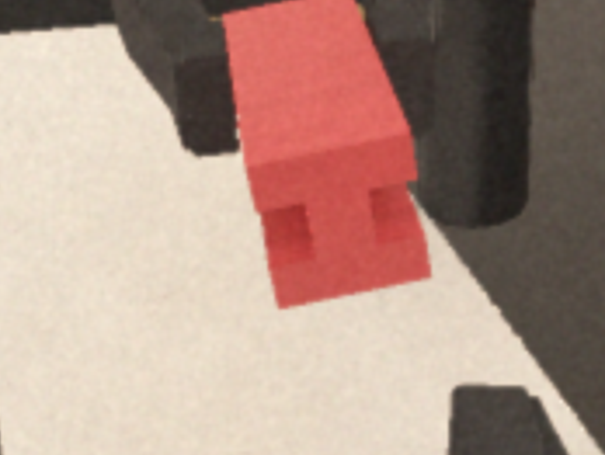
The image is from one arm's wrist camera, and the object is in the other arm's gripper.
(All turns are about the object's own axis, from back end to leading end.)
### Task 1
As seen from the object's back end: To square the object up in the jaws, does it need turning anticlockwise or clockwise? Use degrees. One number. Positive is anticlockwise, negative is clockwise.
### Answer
7
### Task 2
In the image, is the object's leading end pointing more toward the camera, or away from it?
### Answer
Toward
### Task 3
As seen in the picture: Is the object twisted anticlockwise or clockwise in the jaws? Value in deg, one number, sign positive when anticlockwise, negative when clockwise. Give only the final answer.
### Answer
7
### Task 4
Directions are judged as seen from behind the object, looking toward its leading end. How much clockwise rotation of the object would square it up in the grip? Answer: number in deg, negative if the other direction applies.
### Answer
-7
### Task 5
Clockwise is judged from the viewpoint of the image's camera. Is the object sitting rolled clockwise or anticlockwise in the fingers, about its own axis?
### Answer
Anticlockwise
